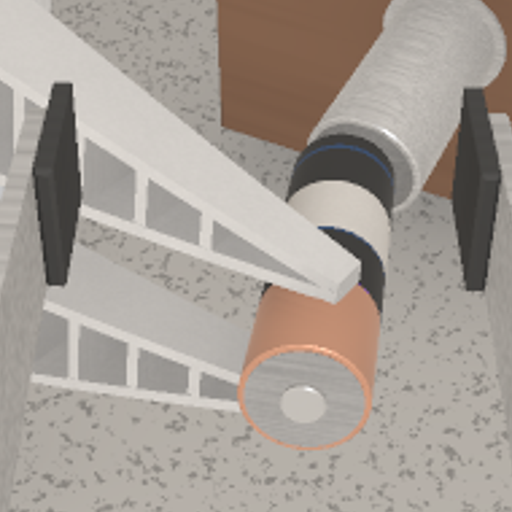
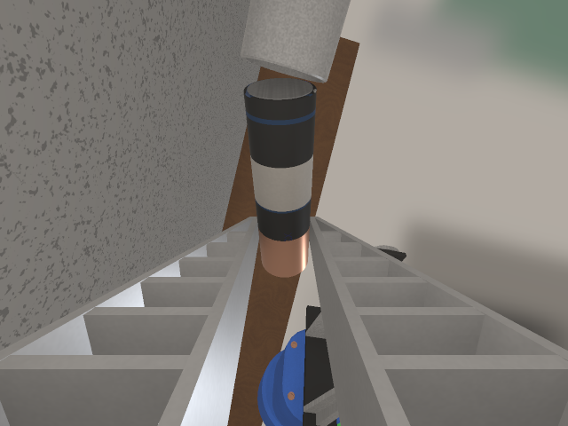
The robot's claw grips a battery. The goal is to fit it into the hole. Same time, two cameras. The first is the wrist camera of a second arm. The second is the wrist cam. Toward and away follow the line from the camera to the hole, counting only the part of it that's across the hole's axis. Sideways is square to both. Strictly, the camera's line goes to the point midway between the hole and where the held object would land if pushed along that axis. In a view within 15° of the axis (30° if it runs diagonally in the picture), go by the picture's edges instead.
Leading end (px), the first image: x=343, y=178
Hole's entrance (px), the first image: x=362, y=167
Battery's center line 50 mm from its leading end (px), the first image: x=315, y=338
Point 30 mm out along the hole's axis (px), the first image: x=289, y=280
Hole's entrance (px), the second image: x=284, y=70
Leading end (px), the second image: x=280, y=87
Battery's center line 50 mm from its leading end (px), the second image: x=284, y=231
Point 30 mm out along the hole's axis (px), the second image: x=257, y=182
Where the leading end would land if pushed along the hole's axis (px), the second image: x=284, y=70
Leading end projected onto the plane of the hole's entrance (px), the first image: x=353, y=164
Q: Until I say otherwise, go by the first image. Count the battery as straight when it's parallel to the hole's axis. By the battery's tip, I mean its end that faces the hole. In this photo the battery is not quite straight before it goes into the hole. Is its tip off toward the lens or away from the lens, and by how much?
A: Away from the lens, 22°
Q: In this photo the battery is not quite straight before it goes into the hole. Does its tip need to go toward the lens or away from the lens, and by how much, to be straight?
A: Toward the lens, 22°
